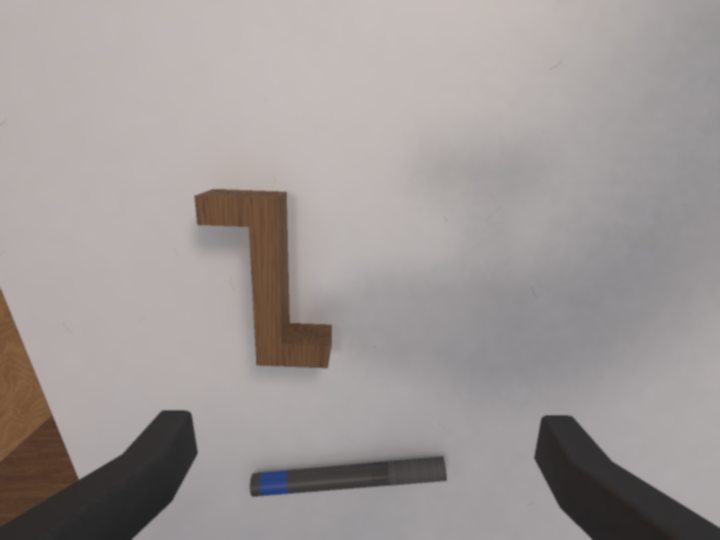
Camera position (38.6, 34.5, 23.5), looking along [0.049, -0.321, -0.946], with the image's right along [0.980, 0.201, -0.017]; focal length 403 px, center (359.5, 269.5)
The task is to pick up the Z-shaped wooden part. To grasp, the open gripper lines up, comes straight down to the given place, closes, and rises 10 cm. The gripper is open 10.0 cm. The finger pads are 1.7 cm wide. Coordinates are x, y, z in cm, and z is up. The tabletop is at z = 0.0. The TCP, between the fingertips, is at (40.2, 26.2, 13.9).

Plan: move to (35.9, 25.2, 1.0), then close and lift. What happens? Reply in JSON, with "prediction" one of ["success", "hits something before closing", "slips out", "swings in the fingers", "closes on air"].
{"prediction": "success"}

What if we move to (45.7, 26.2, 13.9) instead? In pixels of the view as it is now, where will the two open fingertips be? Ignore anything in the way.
(376, 465) and (713, 471)

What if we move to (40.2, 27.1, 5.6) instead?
(266, 297) and (473, 299)
